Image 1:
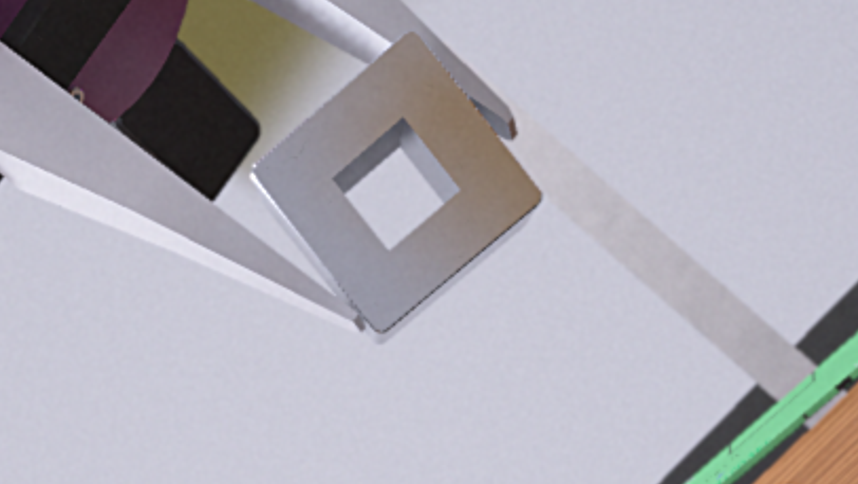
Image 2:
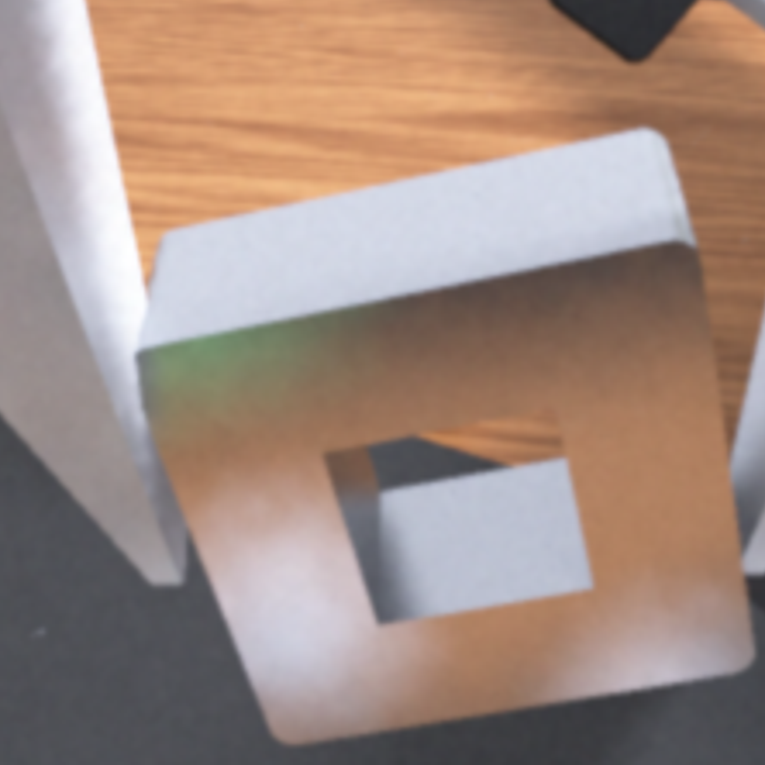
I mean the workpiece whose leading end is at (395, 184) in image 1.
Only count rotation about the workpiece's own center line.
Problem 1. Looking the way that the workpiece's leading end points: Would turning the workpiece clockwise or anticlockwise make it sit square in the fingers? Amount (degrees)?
clockwise, 12°
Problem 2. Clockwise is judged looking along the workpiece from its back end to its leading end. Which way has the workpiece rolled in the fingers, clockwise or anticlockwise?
anticlockwise
